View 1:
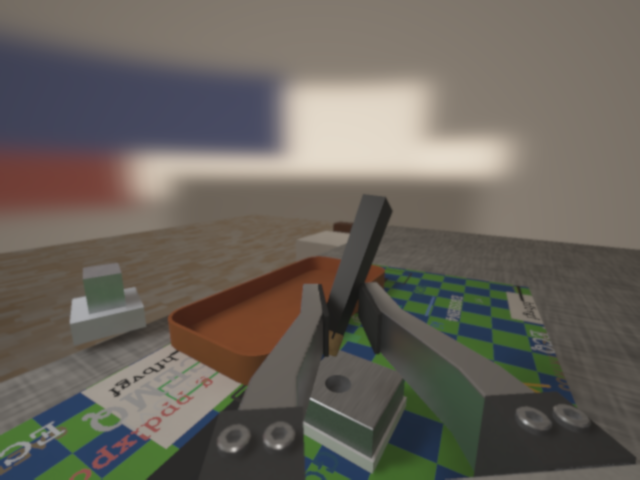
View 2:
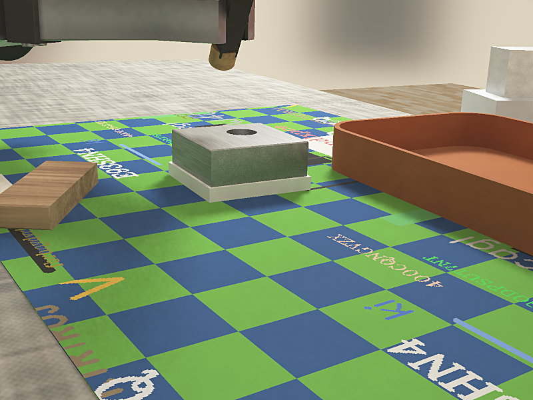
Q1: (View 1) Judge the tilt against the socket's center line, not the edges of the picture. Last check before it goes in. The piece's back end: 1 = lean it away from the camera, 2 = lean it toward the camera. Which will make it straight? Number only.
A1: 2
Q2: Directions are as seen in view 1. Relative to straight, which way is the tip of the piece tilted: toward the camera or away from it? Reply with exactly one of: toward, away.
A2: toward
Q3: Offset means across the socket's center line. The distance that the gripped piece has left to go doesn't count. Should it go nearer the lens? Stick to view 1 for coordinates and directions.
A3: No
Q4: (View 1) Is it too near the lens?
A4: Yes
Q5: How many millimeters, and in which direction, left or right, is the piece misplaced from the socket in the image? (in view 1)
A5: 7.0 mm, left
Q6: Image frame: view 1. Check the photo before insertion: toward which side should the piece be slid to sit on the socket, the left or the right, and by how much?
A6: The right, 7.0 mm
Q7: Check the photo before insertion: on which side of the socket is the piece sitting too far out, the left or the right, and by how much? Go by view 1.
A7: The left, 7.0 mm
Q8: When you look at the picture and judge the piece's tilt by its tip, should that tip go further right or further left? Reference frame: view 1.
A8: The tip should go further right.
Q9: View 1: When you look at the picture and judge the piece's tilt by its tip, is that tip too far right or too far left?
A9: The tip is too far left.
